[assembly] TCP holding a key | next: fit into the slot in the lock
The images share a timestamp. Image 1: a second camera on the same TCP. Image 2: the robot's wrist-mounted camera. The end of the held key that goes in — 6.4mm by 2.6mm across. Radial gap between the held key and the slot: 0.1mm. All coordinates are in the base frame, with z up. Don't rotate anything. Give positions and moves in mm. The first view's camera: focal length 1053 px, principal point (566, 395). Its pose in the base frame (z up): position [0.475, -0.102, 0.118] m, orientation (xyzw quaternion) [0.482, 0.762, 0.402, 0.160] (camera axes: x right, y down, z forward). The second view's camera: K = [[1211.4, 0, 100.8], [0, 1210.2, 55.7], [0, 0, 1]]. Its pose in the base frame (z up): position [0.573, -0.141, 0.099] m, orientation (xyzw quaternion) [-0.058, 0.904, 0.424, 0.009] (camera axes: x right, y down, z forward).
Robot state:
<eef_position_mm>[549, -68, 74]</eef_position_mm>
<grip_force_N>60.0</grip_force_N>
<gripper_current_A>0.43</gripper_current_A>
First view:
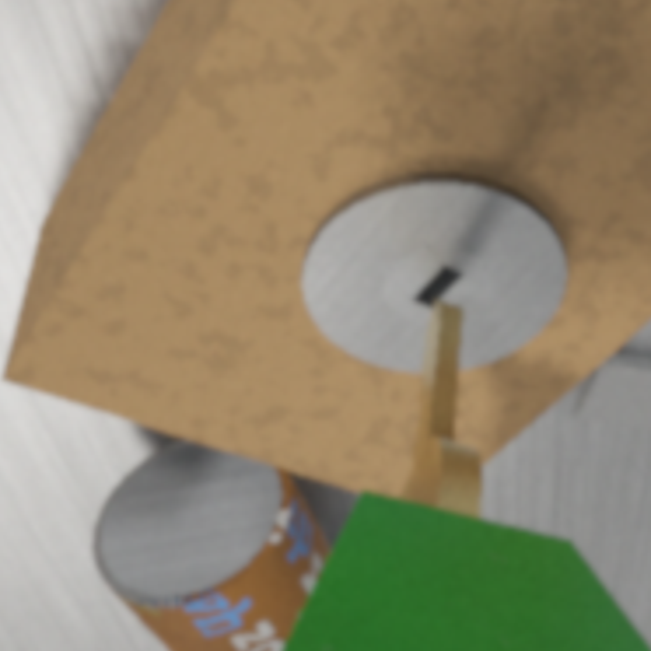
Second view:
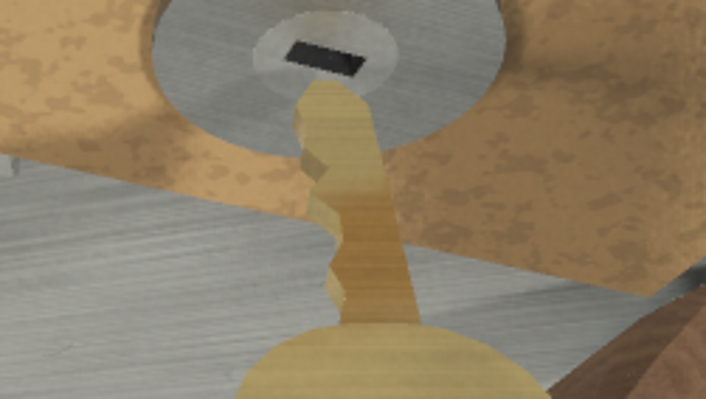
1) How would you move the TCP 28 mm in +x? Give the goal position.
[577, -68, 74]
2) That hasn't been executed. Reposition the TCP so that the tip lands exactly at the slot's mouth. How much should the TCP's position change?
[0, -1, -3]
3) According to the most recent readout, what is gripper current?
0.43 A
